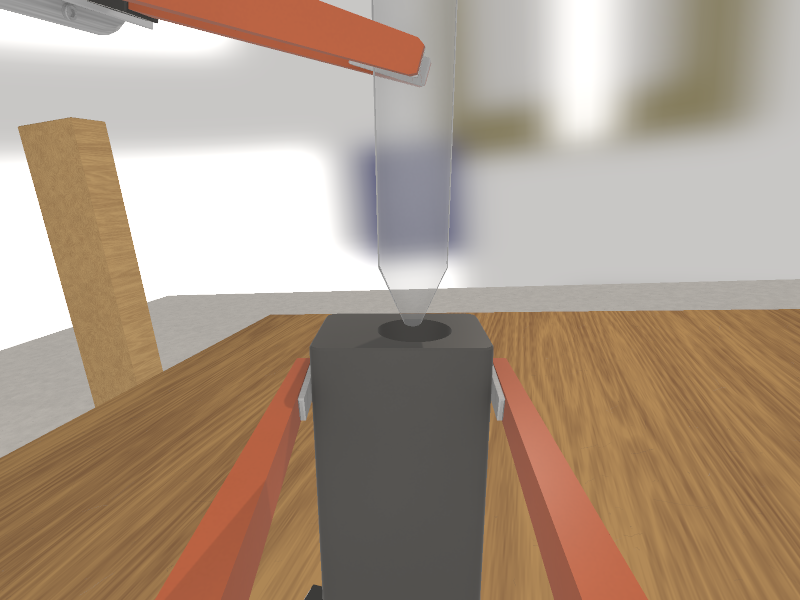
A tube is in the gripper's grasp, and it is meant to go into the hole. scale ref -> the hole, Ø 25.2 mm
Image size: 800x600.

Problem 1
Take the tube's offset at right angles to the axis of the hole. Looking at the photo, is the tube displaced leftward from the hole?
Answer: Yes
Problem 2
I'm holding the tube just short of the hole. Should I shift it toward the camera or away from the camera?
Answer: I should shift it toward the camera.
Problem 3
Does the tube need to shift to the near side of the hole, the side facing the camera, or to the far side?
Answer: near
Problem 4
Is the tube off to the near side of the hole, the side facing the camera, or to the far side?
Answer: far
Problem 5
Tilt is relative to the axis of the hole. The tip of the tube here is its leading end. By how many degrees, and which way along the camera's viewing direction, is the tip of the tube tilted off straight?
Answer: 8° away from the camera
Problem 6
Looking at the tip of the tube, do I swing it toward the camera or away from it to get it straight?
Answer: Toward
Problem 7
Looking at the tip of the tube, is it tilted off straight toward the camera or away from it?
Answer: Away
